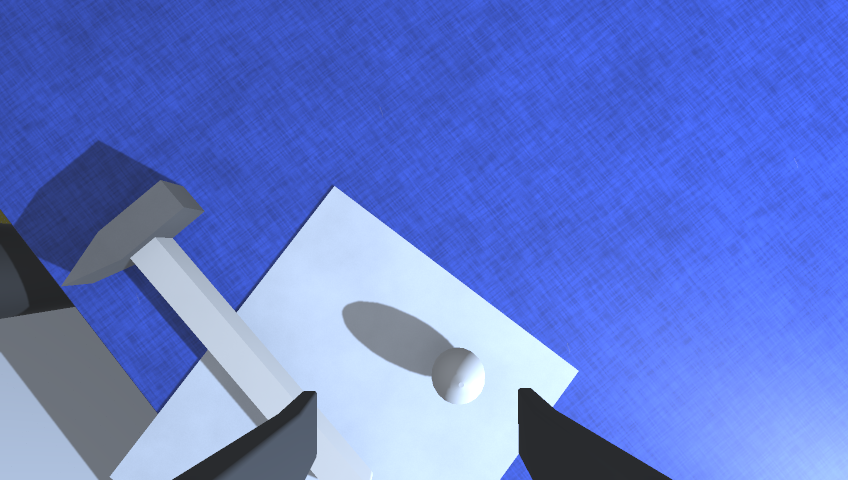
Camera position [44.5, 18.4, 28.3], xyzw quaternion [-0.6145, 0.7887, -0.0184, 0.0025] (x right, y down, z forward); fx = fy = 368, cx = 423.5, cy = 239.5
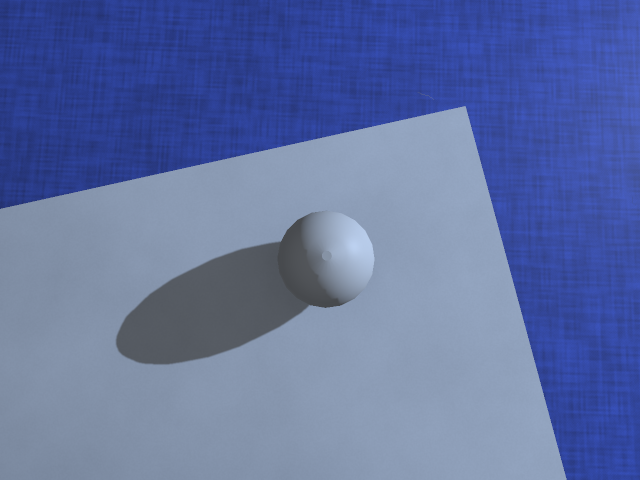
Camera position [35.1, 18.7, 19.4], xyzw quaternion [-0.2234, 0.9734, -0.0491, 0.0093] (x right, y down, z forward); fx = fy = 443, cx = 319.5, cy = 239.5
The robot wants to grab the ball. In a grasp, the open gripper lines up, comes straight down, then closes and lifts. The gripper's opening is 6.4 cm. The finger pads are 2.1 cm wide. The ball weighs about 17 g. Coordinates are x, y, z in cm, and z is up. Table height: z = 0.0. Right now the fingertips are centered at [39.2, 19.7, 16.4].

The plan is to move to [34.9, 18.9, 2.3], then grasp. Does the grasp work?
Yes

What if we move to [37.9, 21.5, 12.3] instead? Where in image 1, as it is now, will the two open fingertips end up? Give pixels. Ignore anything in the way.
[309, 419] and [459, 416]

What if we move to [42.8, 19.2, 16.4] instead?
[305, 311] and [504, 309]

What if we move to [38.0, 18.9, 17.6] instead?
[344, 479] and [568, 475]

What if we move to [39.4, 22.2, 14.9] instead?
[258, 415] and [438, 412]

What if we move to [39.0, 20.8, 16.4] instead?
[284, 438] and [486, 435]

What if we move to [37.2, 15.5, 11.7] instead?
[448, 393] and [590, 391]

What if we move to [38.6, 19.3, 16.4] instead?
[334, 439] and [535, 436]
